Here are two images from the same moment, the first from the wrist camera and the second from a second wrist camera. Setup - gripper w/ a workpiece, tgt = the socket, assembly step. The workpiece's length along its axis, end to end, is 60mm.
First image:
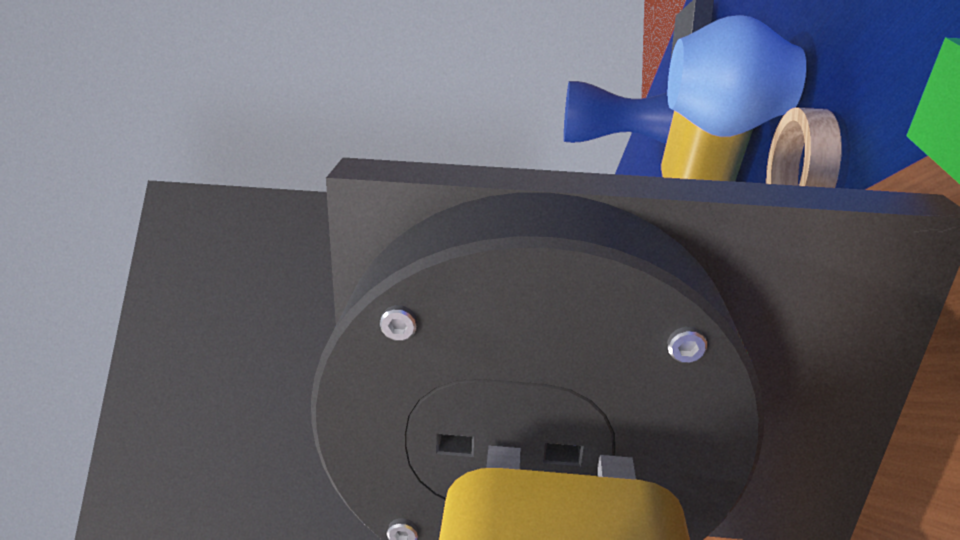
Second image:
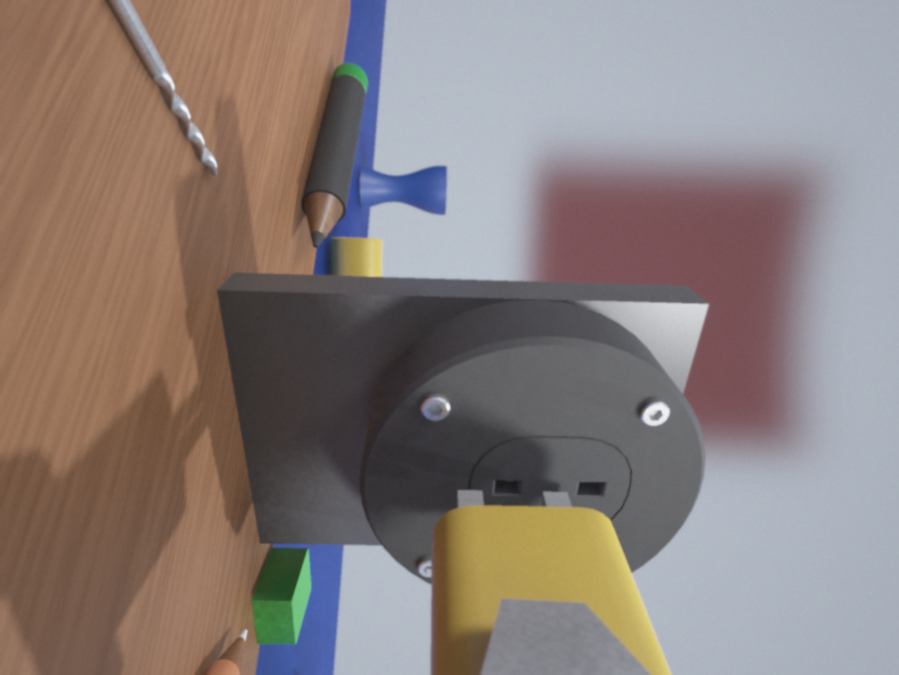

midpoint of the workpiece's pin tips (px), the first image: x=559, y=457
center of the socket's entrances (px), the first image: x=508, y=449
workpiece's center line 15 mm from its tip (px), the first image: x=560, y=516
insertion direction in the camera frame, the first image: [0.08, -0.46, 0.89]
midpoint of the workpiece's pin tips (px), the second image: x=511, y=495
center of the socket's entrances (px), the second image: x=549, y=488
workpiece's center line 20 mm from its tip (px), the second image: x=522, y=557
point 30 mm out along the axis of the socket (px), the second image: x=576, y=587
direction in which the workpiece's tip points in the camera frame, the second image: [-0.01, -0.44, 0.90]
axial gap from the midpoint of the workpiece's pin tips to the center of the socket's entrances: 1.9 mm
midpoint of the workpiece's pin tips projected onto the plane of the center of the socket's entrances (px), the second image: x=510, y=490
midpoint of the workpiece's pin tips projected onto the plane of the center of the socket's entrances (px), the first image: x=558, y=450

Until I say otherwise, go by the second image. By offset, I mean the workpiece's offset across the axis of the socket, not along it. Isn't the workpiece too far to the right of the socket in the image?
No

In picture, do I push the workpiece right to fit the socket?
Yes
